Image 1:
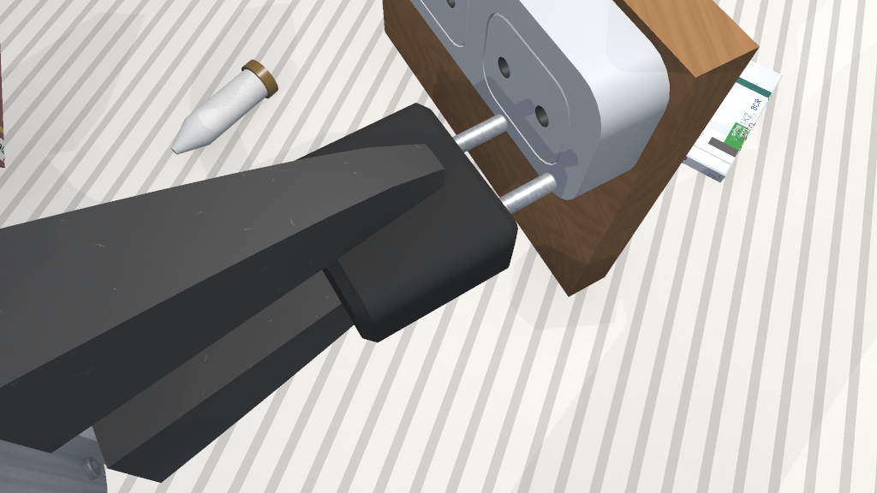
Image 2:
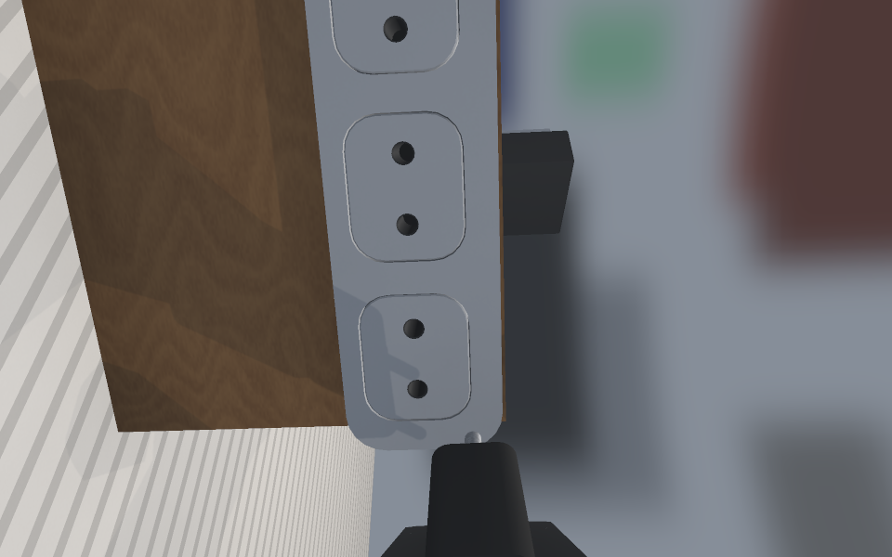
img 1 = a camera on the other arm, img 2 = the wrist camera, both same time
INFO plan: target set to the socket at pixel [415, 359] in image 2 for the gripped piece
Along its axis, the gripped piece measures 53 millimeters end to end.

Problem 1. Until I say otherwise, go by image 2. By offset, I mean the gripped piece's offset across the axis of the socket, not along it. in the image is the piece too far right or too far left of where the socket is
too far right

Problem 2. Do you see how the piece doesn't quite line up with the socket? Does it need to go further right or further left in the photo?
It needs to go further left.

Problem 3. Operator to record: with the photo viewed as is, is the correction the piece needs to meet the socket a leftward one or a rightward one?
Leftward

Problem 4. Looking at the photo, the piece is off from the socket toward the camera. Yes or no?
No

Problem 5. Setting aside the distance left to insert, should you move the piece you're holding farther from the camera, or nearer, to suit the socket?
Nearer

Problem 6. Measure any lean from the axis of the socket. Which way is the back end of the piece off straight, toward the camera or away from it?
Away from the camera, by 2°.

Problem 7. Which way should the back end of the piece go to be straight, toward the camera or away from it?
Toward the camera, by 2°.
